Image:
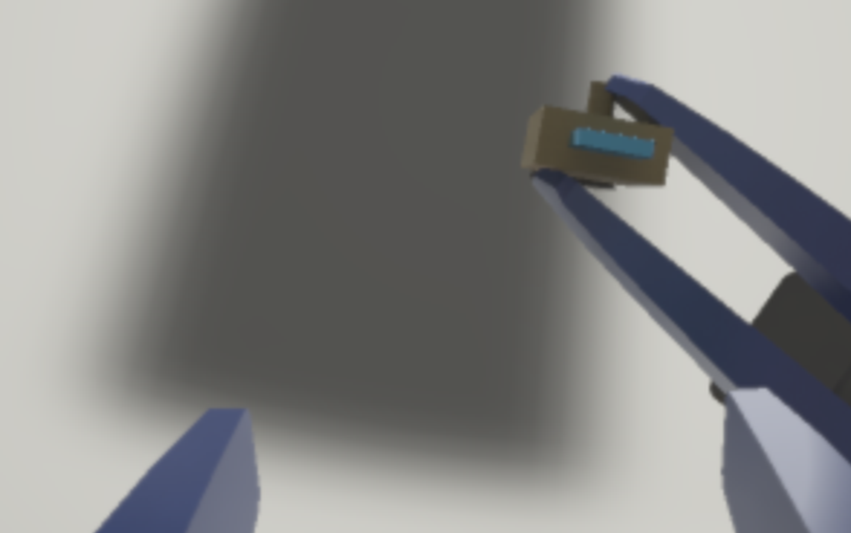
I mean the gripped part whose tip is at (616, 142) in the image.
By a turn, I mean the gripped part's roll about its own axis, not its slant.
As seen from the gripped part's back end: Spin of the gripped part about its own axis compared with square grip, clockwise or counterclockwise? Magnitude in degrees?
clockwise, 28.1 degrees
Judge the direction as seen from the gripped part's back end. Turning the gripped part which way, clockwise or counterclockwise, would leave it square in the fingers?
counterclockwise
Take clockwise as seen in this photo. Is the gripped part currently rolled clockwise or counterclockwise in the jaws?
counterclockwise
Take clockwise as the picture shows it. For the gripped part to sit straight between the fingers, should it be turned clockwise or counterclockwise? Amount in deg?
clockwise, 28.1 degrees
